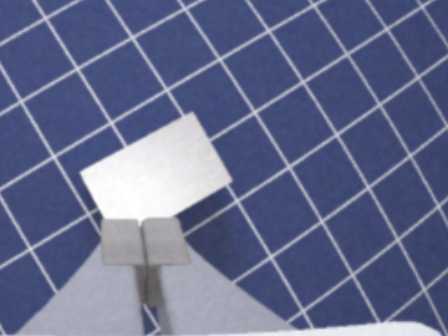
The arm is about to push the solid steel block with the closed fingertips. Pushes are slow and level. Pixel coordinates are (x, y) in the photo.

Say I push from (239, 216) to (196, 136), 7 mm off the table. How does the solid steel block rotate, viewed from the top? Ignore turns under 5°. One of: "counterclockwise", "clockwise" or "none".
counterclockwise
